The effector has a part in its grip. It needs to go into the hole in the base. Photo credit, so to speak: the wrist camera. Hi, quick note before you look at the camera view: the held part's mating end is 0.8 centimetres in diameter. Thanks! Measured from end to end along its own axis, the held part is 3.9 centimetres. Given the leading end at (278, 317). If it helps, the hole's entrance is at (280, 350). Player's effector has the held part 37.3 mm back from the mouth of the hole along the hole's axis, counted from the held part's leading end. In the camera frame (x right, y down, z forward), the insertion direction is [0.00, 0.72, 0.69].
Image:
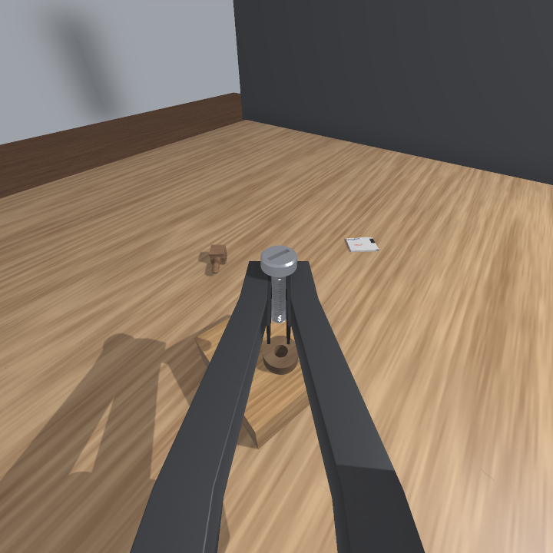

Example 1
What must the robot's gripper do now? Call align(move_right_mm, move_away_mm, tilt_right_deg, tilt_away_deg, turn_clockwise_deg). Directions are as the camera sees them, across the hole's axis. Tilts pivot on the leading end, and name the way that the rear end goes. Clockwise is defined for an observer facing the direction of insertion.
align(1.2, 3.1, 0, -3, 0)
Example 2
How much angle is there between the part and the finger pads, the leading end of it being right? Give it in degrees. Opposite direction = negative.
0
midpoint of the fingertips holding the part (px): (278, 271)
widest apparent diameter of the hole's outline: 14 px
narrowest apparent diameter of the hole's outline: 13 px
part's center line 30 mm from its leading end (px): (278, 271)
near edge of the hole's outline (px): (280, 357)
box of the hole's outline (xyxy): [273, 344, 287, 357]
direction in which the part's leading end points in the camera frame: [0.01, 0.76, 0.65]
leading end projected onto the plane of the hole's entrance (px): (278, 355)
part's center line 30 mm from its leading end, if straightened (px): (279, 274)
